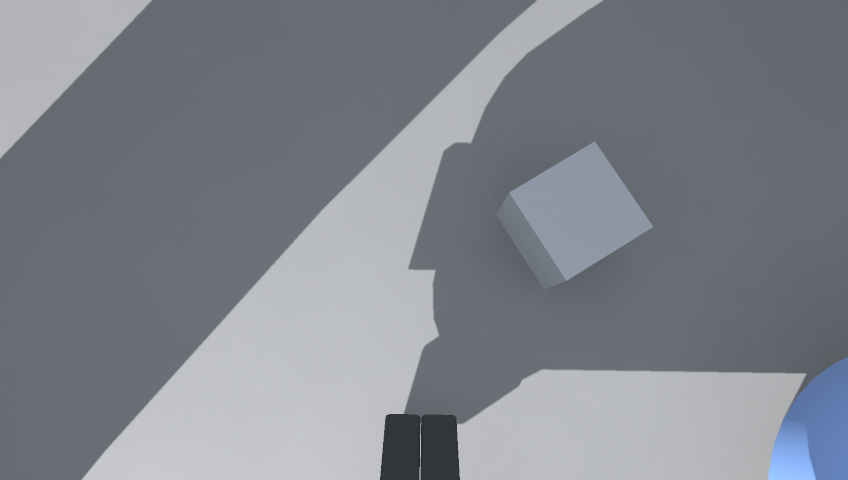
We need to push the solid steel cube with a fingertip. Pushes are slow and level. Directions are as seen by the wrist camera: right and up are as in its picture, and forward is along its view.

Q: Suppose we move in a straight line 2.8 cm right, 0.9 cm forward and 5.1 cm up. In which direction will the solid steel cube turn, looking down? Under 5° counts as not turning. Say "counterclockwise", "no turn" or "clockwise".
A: clockwise

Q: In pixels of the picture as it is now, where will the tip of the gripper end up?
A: (532, 216)

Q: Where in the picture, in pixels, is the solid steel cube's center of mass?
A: (567, 220)

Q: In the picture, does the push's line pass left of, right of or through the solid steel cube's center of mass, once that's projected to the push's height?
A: Left of it
